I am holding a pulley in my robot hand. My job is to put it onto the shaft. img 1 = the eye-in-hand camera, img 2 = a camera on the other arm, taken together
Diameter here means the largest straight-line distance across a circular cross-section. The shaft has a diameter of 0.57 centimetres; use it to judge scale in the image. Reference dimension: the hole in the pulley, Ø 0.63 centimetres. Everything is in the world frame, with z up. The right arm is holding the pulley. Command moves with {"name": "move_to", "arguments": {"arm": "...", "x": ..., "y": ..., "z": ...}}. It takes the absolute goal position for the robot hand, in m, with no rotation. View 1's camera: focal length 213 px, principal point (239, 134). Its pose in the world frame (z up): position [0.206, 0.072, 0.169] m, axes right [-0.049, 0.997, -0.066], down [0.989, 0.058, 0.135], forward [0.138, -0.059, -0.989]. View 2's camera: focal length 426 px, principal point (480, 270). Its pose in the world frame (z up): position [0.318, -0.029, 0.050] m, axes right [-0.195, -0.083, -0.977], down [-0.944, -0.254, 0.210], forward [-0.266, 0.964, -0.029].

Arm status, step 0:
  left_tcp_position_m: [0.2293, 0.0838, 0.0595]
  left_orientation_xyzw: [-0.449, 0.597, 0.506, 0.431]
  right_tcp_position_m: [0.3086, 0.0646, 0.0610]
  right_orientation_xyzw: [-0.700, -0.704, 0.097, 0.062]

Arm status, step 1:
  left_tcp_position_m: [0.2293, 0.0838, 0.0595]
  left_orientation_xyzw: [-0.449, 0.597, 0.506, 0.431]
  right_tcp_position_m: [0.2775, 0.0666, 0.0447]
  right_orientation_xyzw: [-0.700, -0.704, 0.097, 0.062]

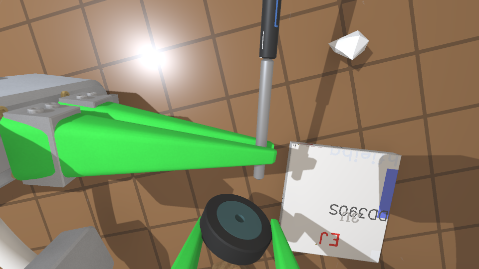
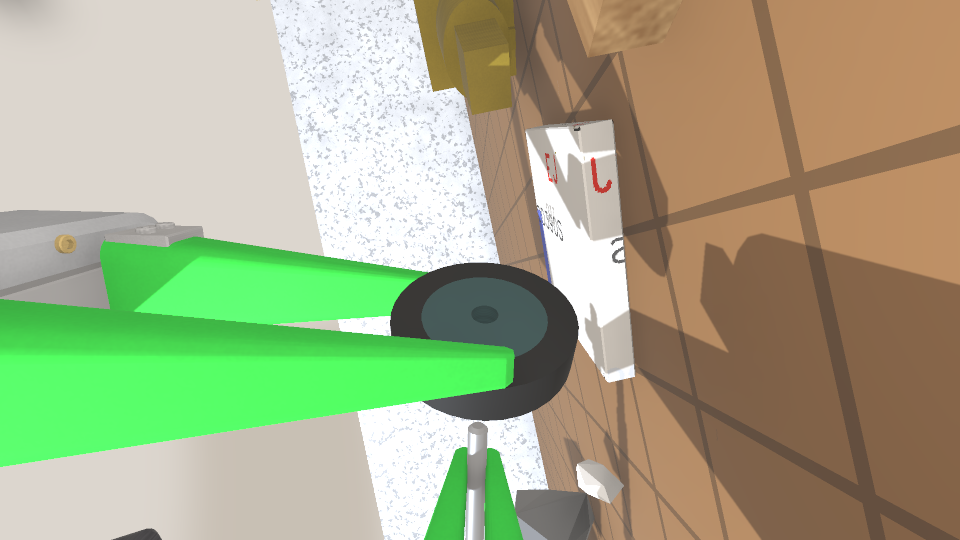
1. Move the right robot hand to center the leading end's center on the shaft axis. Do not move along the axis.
{"name": "move_to", "arguments": {"arm": "right", "x": 0.2774, "y": 0.0758, "z": 0.0444}}
